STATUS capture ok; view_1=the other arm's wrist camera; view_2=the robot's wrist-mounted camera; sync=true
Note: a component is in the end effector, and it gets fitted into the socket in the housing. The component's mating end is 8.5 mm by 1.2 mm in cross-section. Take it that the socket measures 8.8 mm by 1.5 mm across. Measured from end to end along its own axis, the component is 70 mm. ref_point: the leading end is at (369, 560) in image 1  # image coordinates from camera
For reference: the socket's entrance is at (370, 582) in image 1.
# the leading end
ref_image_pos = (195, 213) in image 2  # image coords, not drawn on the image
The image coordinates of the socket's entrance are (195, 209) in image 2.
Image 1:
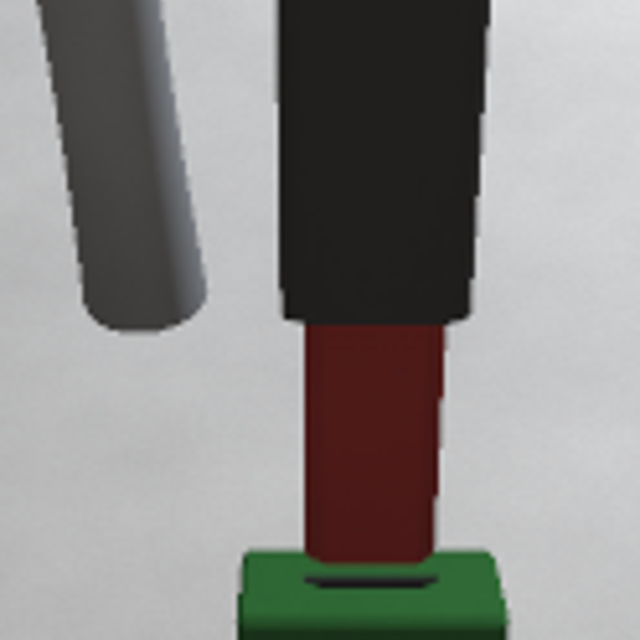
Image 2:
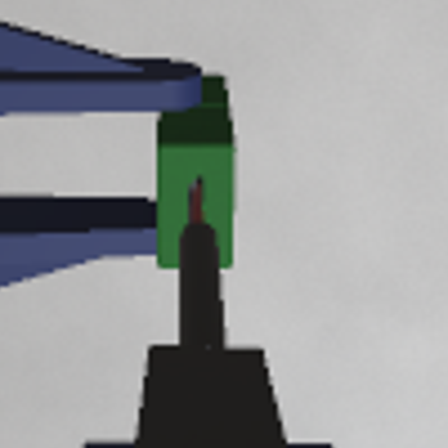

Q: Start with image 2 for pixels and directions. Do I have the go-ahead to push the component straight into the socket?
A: Yes. It's lined up and straight, so guide it straight in.
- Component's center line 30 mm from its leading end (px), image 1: (381, 67)
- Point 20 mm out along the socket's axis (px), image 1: (378, 281)
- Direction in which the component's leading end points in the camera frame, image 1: [0.00, 0.84, 0.54]
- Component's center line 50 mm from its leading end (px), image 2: (204, 418)
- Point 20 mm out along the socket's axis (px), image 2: (198, 273)
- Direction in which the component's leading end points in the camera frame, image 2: [0.00, -0.45, 0.89]
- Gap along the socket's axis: 1.6 mm
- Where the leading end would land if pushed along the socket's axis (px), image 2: (195, 208)
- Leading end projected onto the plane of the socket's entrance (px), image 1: (369, 582)
